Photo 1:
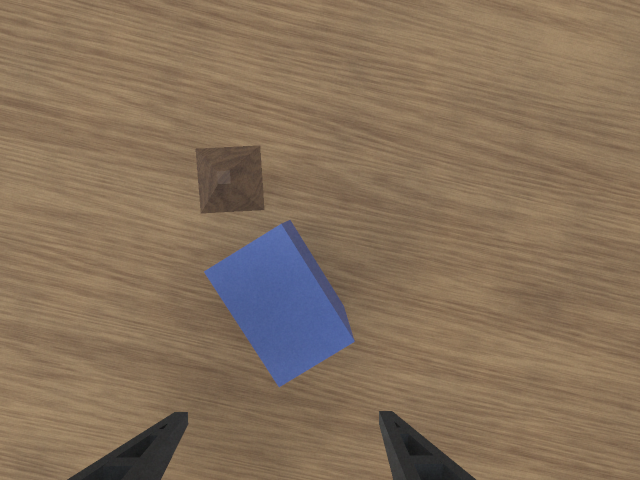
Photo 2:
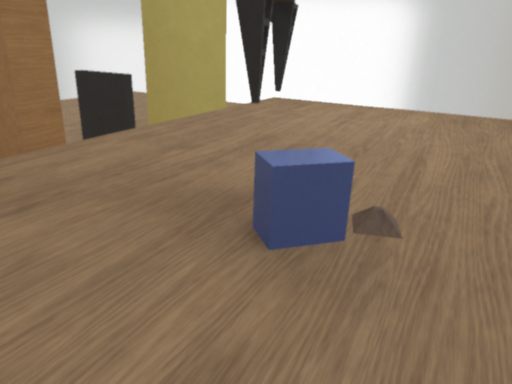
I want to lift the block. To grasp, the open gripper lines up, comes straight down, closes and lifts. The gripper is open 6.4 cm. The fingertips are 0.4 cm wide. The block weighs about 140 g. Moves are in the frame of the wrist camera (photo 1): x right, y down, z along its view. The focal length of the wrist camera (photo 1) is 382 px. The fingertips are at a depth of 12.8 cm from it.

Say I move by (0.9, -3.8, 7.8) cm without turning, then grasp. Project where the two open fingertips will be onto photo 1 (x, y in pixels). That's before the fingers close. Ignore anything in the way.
(254, 280) and (373, 280)

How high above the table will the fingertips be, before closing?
2.3 cm

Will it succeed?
No.
